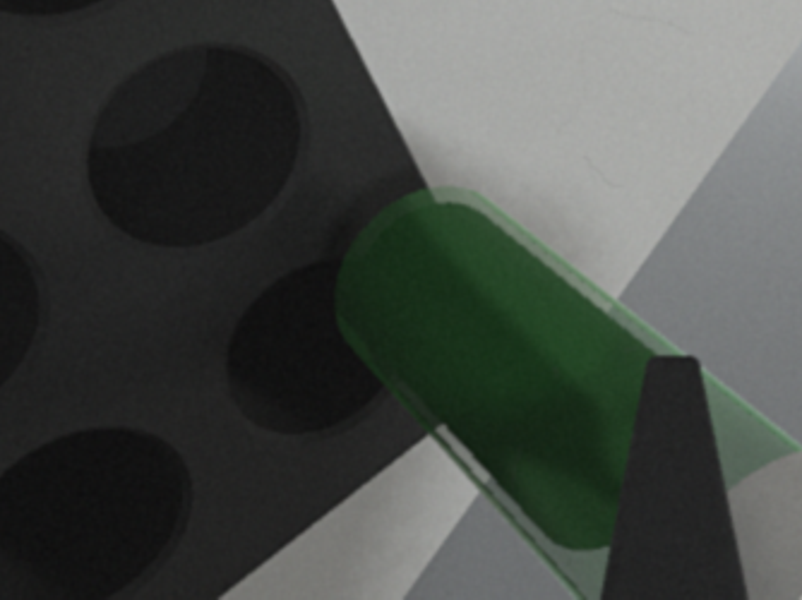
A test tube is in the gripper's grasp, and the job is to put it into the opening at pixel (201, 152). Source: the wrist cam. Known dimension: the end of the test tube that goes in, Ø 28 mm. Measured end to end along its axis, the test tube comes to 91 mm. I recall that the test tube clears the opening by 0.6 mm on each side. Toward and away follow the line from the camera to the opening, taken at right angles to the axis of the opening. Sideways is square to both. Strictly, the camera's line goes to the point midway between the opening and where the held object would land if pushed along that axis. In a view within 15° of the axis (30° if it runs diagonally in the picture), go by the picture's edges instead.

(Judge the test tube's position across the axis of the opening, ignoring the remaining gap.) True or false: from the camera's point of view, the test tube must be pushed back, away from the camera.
False

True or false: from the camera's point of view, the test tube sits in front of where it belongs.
False

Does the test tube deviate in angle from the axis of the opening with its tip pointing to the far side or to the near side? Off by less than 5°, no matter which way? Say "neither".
neither

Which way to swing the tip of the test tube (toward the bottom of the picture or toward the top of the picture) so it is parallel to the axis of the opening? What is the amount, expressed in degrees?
Down, 0.4°

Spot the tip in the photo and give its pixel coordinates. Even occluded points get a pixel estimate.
[424, 274]

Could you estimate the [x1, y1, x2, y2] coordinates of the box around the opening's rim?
[90, 50, 302, 250]

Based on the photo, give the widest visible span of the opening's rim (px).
223 px

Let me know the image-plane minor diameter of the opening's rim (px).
187 px

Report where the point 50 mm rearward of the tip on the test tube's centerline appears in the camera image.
[618, 456]

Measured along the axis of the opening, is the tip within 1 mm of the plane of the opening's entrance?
No

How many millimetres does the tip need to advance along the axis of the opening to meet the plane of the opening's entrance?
16.1 mm

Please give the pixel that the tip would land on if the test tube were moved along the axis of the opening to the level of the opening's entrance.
[376, 230]
